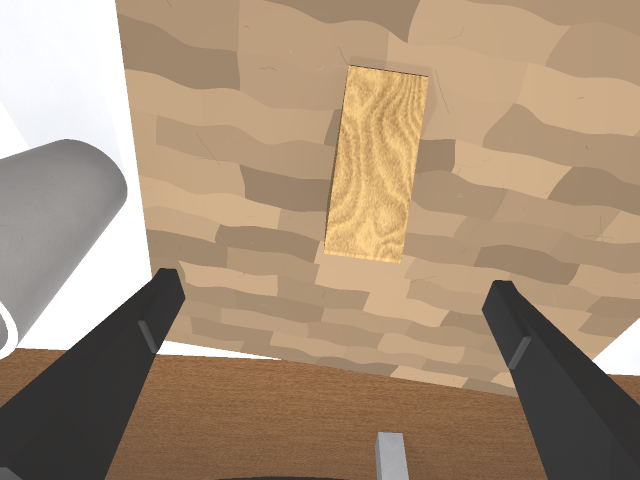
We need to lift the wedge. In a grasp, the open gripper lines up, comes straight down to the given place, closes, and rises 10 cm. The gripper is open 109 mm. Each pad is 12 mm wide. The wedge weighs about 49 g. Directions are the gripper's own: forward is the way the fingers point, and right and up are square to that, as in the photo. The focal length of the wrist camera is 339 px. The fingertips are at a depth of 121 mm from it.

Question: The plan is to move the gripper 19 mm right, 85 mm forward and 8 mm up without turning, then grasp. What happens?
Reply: It's held firmly, and lifts cleanly.

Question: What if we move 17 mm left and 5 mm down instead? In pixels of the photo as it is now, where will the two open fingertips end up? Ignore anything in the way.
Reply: [140, 292] and [433, 304]

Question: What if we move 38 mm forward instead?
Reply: [213, 226] and [456, 234]

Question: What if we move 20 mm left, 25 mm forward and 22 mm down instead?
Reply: [171, 280] and [409, 289]

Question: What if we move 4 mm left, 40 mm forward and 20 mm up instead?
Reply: [197, 183] and [458, 190]
